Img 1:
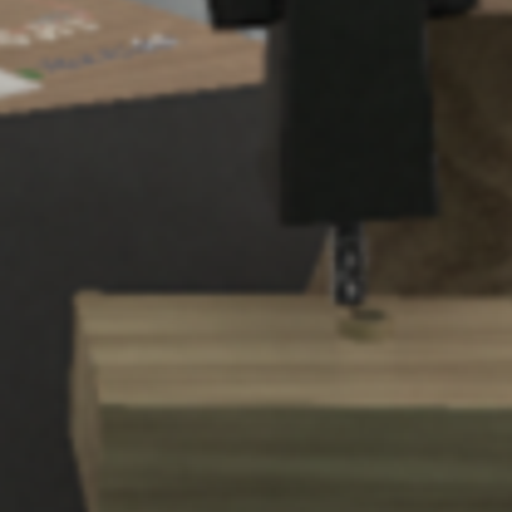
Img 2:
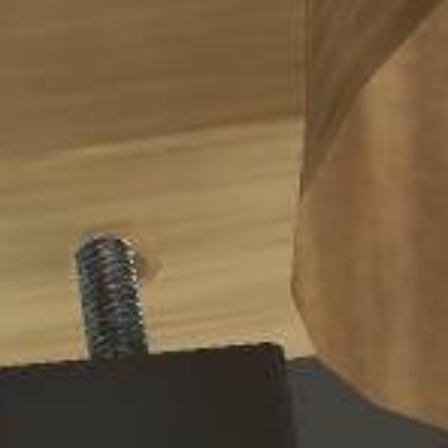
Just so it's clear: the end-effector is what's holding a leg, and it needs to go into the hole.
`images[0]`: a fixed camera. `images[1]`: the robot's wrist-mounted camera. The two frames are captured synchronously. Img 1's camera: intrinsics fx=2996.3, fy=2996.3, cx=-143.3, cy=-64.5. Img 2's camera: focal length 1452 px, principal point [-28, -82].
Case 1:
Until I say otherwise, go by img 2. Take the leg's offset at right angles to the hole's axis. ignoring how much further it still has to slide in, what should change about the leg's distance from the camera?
make it farther

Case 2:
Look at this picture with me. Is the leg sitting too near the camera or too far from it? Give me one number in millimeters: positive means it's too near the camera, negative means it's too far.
+5.8 mm

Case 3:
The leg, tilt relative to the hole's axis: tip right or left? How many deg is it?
Right, 4 degrees

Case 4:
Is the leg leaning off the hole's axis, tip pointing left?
No
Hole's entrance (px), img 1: [365, 314]
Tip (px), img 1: [349, 300]
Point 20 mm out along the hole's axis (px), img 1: [372, 200]
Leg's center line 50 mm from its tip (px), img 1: [345, 17]
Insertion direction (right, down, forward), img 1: [-0.01, 0.97, 0.23]
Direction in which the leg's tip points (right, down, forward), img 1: [0.05, 0.97, 0.25]
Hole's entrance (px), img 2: [117, 271]
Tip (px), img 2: [101, 247]
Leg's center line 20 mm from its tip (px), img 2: [131, 432]
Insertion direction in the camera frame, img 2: [-0.14, -0.69, 0.71]
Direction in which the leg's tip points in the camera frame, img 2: [-0.08, -0.71, 0.70]
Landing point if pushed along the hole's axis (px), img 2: [101, 244]
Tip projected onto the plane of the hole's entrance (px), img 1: [349, 302]

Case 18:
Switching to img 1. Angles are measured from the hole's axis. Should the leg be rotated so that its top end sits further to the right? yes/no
yes

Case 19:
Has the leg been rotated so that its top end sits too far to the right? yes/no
no
